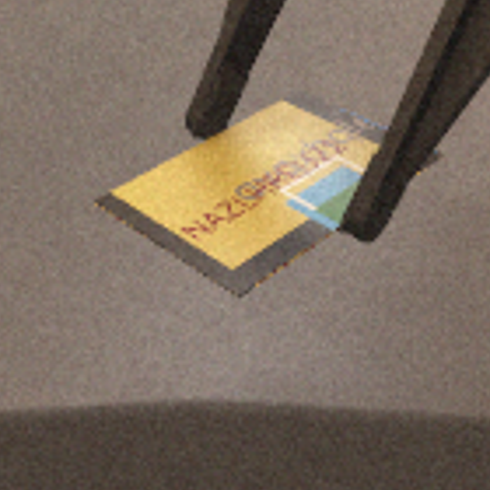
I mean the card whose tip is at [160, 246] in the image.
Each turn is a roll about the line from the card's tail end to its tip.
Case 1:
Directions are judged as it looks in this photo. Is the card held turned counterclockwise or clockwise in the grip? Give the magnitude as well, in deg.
Counterclockwise, 5°
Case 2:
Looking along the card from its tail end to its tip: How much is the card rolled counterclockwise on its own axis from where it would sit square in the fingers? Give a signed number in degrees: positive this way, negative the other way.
-5
